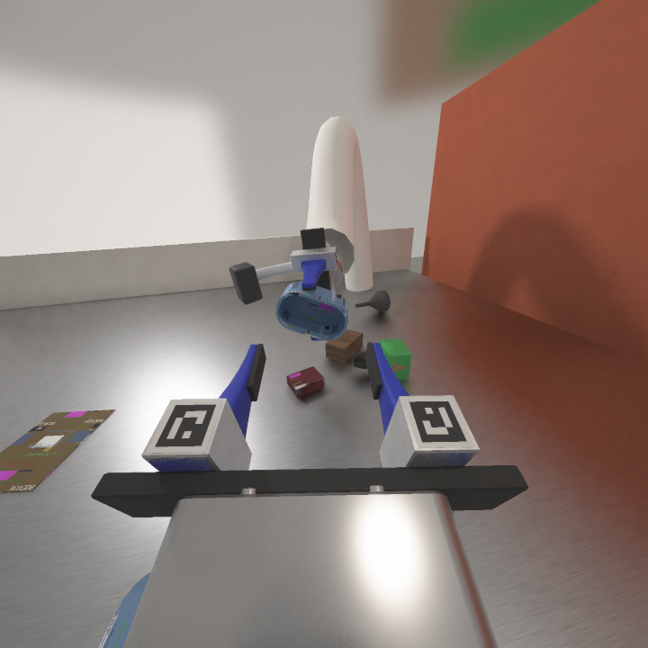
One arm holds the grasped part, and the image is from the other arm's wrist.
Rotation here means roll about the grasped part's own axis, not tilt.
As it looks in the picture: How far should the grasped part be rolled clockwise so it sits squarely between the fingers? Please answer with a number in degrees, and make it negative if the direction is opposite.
-24
